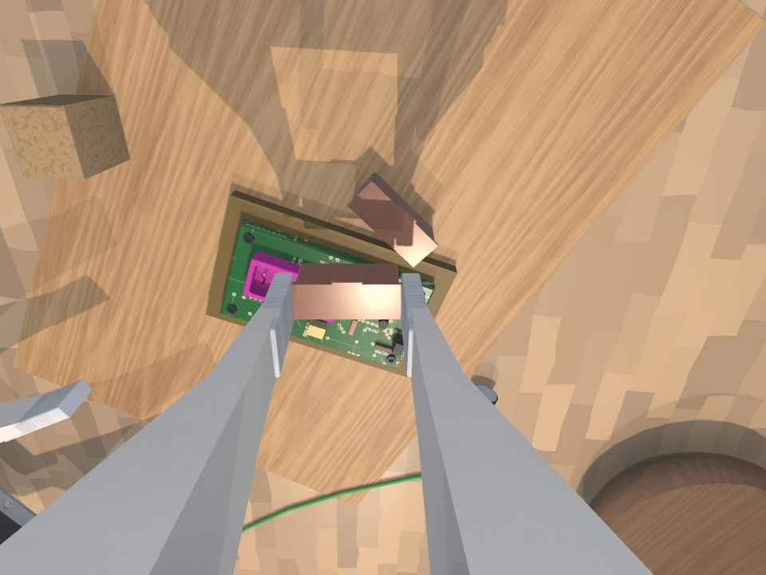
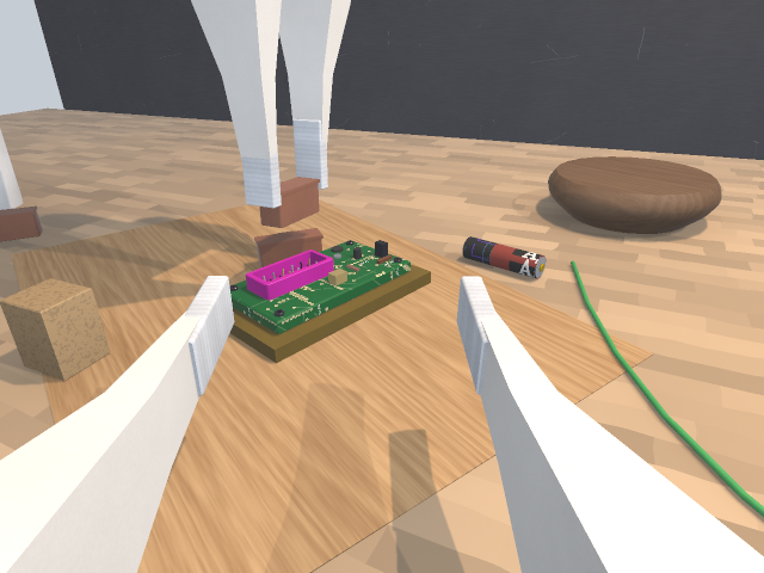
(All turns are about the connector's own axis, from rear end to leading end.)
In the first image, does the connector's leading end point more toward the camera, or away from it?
Away
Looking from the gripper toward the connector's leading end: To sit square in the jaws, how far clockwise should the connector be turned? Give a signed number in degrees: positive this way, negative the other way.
0
